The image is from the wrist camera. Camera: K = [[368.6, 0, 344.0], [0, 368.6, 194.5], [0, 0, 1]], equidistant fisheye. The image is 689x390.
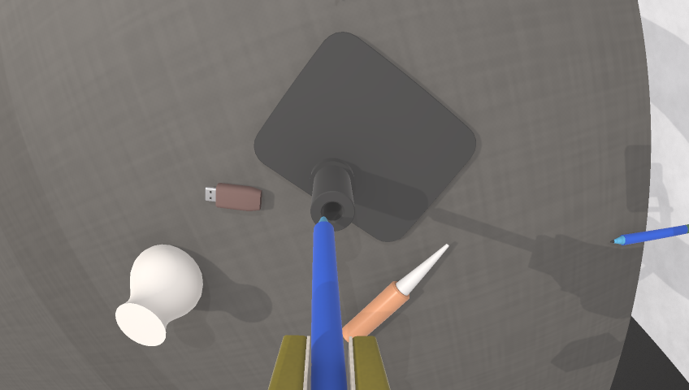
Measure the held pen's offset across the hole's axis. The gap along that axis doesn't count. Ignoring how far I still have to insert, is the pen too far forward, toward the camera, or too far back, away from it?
It's too far back.

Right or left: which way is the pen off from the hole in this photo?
It's off to the left.

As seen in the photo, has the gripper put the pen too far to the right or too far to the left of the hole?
It has put it too far to the left.
